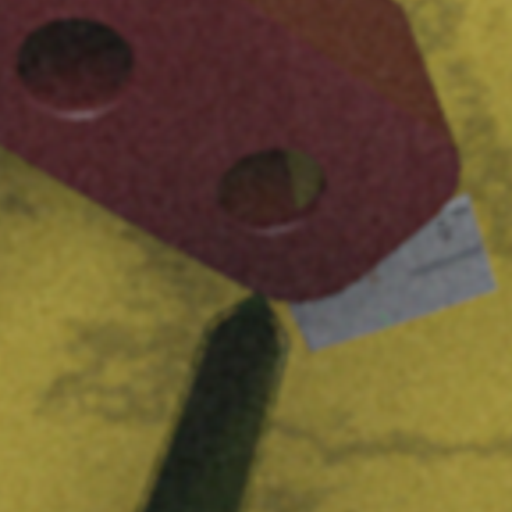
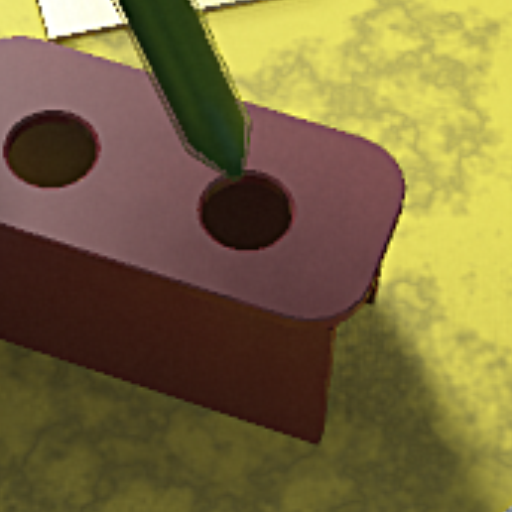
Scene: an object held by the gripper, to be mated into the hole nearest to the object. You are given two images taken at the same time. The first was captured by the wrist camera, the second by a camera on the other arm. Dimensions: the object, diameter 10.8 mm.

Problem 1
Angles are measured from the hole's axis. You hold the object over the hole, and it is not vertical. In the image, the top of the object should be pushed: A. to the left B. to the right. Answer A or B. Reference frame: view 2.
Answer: B
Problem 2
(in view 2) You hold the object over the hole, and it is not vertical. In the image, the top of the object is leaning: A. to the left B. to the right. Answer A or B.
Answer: A
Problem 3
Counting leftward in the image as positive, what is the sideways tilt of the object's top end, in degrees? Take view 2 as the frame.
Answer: 19.2°
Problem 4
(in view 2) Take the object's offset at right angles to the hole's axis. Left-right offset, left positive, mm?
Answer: 2 mm
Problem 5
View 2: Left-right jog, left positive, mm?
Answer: -2 mm
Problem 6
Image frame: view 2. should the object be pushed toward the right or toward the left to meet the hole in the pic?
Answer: toward the right
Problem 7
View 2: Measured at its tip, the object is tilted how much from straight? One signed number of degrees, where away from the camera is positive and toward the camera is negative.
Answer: -7.0°
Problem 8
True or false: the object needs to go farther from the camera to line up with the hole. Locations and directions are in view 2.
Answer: True
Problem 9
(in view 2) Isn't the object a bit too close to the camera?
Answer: Yes
